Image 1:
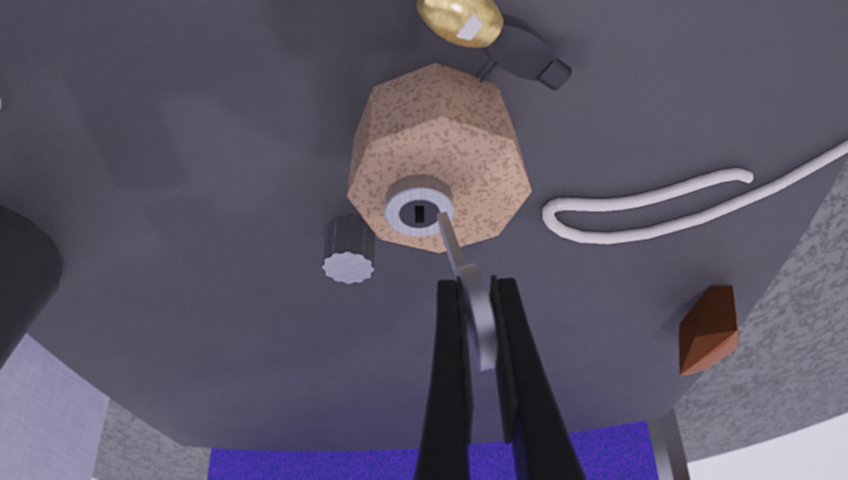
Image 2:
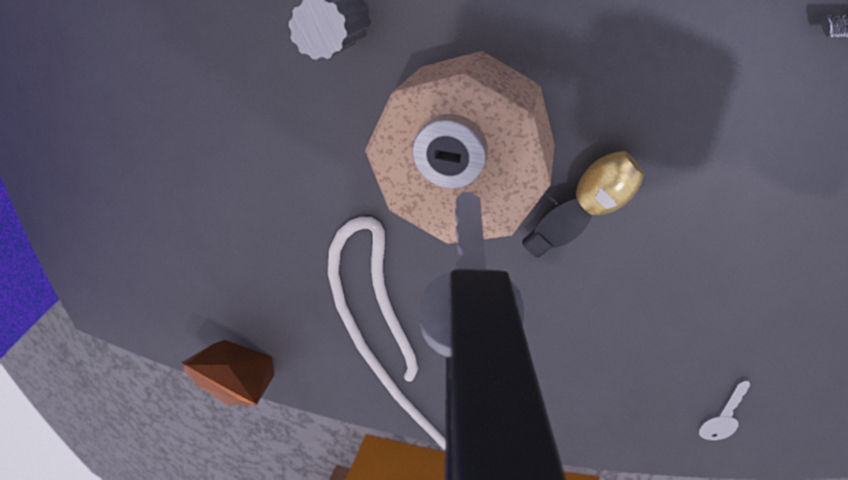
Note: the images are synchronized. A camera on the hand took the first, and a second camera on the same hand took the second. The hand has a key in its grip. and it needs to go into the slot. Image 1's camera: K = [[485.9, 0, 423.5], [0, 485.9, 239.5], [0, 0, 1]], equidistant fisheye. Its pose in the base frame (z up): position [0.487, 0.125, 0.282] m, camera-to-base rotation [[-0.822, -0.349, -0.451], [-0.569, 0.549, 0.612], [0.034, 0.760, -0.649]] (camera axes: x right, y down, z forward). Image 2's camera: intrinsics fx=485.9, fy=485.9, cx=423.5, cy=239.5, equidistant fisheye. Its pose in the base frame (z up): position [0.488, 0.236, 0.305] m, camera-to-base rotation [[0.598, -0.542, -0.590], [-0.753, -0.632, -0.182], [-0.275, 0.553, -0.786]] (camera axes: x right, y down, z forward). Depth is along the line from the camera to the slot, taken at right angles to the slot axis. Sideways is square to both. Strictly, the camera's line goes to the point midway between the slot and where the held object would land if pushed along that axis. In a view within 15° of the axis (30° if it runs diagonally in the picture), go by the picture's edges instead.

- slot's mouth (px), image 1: [419, 214]
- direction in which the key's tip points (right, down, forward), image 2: [0.04, -0.68, 0.73]
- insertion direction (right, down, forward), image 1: [-0.03, -0.76, 0.65]
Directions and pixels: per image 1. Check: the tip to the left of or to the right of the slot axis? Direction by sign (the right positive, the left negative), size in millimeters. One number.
7.0
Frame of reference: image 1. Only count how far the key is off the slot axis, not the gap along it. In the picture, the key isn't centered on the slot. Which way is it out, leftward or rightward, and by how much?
Rightward, 7.0 mm
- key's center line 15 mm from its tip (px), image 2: [468, 229]
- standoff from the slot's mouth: 10.2 mm
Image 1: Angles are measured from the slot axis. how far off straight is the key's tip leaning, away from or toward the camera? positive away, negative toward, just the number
+14°
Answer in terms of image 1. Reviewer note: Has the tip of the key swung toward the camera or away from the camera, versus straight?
The tip has swung 14° away from the camera.
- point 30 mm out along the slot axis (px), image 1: [422, 288]
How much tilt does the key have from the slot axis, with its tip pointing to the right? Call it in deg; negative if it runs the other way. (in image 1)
-8
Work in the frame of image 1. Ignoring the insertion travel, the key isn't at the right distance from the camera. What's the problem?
It's too close to the camera.
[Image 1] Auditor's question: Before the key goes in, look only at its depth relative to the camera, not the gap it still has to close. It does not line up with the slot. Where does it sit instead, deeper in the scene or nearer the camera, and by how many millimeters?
Nearer the camera, 8.5 mm
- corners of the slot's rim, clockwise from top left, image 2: [434, 149], [461, 154], [460, 163], [434, 158]
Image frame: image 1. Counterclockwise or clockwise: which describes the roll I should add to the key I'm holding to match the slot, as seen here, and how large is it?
Clockwise, 6°.
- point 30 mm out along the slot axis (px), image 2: [420, 203]
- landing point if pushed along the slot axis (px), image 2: [472, 180]
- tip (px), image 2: [466, 195]
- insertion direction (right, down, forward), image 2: [0.27, -0.55, 0.79]
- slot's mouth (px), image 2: [447, 156]
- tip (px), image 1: [441, 217]
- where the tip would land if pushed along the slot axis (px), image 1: [439, 194]
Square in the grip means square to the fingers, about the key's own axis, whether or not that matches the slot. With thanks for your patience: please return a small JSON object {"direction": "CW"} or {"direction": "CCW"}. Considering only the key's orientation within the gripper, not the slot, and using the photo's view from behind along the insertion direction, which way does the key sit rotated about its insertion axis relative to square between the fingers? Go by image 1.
{"direction": "CCW"}
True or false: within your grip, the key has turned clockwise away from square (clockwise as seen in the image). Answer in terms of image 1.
False
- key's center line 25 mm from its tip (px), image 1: [459, 268]
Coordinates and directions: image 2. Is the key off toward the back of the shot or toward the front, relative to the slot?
Toward the back
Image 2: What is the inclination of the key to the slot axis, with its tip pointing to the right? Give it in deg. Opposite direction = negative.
-16
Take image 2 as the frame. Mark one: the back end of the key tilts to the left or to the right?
right
